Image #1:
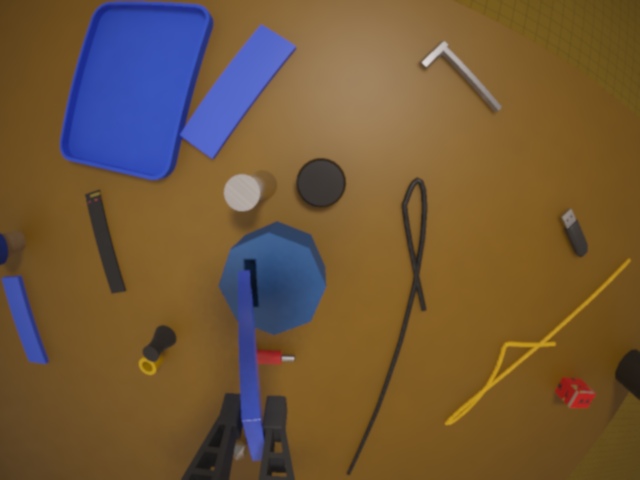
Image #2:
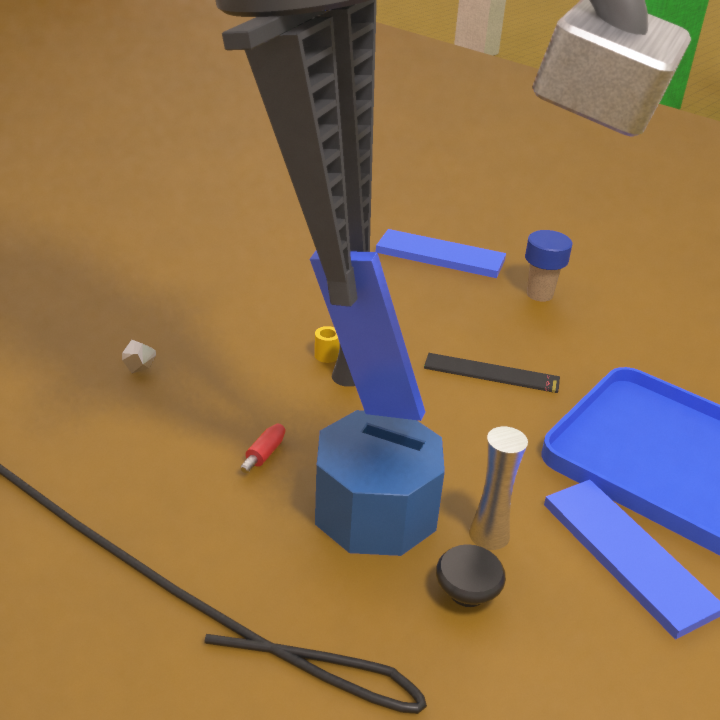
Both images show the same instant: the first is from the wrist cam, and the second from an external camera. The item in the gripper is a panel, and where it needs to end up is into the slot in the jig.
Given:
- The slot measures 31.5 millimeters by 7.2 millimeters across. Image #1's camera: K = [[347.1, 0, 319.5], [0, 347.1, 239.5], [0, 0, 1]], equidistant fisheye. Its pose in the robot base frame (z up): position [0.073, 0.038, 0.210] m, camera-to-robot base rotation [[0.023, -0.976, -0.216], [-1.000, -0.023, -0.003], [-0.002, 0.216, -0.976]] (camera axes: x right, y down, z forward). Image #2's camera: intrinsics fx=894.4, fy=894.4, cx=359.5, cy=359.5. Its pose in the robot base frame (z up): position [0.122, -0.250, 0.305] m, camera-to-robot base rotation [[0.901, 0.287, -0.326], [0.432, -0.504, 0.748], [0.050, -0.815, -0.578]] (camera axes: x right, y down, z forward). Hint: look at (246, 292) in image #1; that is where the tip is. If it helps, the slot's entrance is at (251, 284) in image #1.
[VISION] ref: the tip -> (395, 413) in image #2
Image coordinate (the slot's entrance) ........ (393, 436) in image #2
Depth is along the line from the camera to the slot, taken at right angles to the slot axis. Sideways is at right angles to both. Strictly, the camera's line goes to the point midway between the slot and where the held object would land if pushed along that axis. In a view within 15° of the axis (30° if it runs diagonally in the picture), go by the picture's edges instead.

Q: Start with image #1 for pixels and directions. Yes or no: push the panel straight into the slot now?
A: No. Tilt the panel's back end 17 deg to the left and 7 deg toward the viewer, pivoting on its tip. Then push it straight in.
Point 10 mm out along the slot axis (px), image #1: (247, 289)
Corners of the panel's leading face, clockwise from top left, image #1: (238, 270), (249, 270), (253, 313), (243, 314)
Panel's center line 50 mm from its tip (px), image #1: (249, 354)
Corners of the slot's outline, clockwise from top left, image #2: (367, 423), (424, 441), (419, 450), (361, 431)
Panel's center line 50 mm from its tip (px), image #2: (370, 337)
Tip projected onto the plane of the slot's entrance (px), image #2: (393, 436)
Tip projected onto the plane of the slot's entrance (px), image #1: (251, 284)
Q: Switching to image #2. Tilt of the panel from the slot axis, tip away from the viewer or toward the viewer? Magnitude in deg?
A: Away, 6 deg
